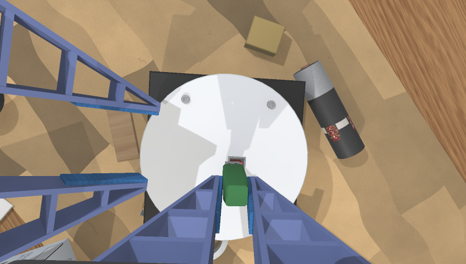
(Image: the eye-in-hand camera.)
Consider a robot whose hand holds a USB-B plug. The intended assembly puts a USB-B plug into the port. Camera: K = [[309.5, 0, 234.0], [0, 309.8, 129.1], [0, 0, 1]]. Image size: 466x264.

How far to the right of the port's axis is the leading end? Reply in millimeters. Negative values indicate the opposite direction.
-2.7
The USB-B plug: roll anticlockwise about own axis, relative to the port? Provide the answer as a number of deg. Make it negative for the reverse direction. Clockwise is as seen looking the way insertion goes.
2.0
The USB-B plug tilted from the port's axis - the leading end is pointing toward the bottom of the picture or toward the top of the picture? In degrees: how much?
3.6° up
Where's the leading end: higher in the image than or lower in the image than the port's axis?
Lower
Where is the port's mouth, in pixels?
x=236, y=164
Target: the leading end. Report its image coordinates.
x=232, y=167
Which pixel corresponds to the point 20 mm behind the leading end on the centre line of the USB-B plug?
x=233, y=177
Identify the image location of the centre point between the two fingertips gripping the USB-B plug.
x=234, y=184
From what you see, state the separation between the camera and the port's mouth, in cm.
17.8 cm
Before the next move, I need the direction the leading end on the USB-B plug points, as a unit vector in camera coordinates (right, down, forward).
[-0.05, -0.14, 0.99]
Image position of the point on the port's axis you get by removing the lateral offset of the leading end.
x=236, y=165
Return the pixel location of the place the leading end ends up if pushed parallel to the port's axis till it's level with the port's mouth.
x=231, y=167
